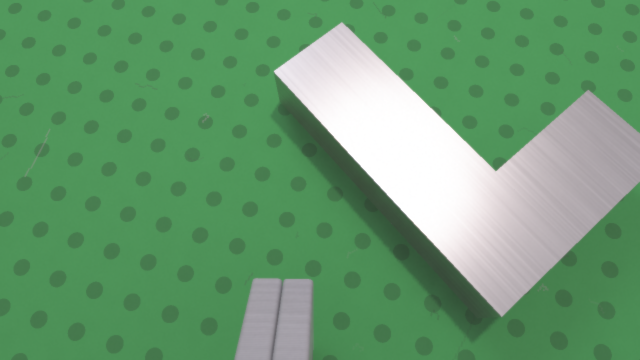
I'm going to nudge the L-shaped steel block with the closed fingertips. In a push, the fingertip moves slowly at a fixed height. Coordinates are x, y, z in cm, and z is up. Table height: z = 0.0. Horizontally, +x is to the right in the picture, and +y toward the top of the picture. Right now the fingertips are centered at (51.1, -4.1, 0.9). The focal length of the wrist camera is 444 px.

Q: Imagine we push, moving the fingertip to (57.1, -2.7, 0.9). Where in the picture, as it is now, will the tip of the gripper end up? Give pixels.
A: (534, 249)

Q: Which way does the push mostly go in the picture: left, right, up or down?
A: right

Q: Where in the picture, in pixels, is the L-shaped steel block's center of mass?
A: (453, 167)

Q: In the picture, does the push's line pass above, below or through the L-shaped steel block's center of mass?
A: Below it

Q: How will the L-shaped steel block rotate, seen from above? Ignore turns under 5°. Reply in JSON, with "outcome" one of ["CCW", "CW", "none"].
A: {"outcome": "CCW"}
